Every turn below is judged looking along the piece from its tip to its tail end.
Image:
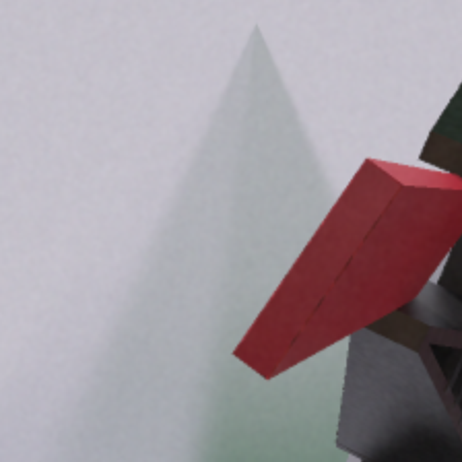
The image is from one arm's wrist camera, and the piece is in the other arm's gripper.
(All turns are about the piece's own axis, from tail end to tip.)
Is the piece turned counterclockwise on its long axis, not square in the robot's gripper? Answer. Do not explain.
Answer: No
